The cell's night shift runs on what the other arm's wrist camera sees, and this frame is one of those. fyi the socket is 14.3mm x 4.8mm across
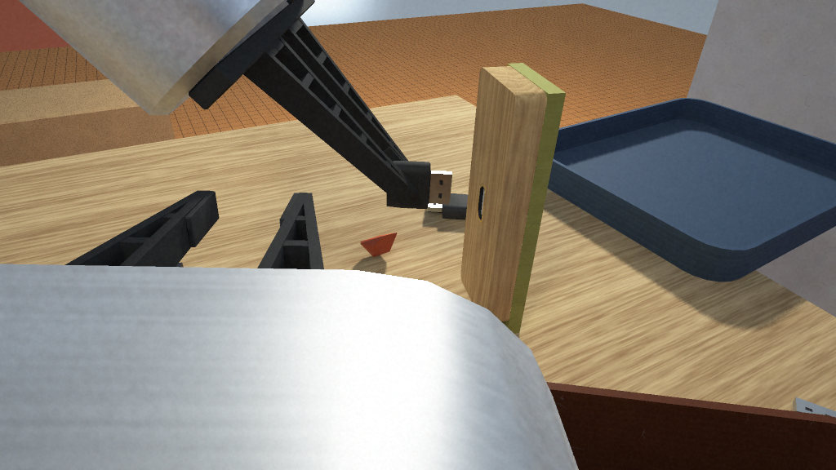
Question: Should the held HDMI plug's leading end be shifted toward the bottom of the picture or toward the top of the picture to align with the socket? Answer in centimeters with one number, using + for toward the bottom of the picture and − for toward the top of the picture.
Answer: +0.74
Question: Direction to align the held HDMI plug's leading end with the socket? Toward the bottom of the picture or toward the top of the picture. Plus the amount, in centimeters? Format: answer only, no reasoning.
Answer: 0.74 cm down
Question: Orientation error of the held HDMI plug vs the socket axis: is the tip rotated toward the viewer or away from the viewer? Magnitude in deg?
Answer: 12° toward
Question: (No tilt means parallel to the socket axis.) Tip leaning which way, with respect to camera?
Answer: Toward the camera.
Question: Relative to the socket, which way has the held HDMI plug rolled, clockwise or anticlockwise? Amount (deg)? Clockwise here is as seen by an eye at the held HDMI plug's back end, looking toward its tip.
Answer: 0°
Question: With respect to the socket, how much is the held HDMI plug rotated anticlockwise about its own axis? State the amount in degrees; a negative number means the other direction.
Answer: 0
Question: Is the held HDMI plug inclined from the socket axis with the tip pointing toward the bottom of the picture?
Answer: yes
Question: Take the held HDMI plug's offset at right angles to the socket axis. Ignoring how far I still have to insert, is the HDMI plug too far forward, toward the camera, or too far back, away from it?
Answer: It's too far back.
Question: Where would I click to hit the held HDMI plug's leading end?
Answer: (450,187)
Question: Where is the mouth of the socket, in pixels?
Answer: (481,202)
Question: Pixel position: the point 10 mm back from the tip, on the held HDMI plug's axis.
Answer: (426,185)
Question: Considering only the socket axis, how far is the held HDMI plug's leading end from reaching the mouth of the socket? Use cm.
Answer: 0.75 cm
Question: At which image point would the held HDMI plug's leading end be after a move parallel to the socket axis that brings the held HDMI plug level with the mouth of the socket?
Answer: (468,185)
